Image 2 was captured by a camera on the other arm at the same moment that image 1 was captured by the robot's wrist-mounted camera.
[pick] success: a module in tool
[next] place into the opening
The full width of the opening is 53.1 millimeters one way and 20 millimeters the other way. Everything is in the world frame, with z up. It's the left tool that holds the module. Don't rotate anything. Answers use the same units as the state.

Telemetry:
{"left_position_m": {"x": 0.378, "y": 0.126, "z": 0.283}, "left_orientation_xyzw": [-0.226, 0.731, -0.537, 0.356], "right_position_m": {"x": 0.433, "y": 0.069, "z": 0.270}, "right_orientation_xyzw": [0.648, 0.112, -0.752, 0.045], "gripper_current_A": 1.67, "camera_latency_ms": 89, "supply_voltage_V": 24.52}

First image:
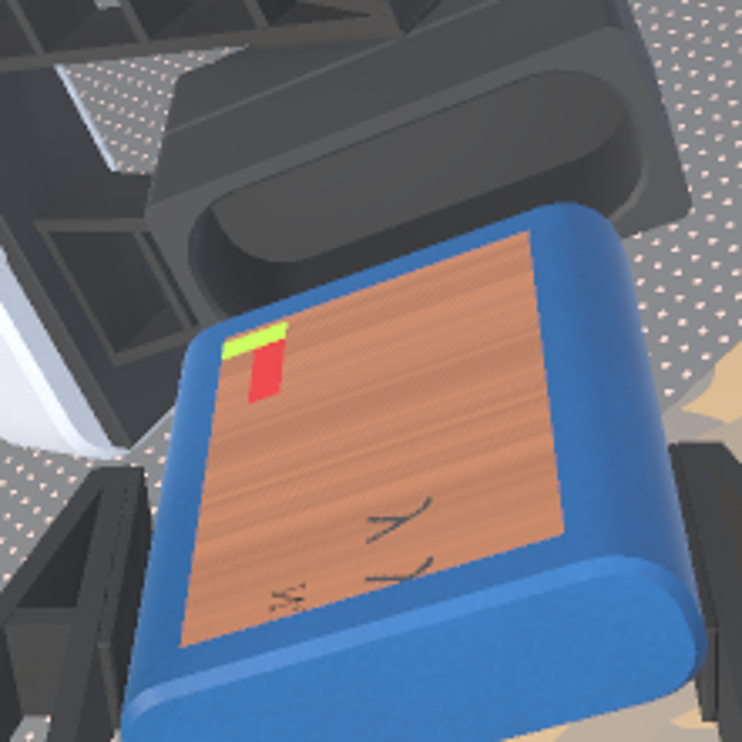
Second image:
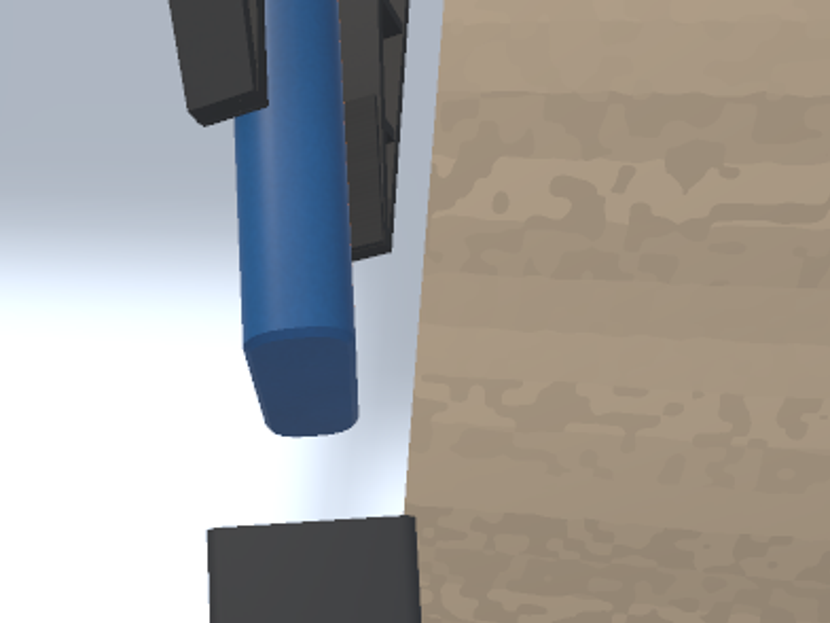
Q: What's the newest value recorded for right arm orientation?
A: [0.648, 0.112, -0.752, 0.045]
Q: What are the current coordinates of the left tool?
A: {"x": 0.378, "y": 0.126, "z": 0.283}
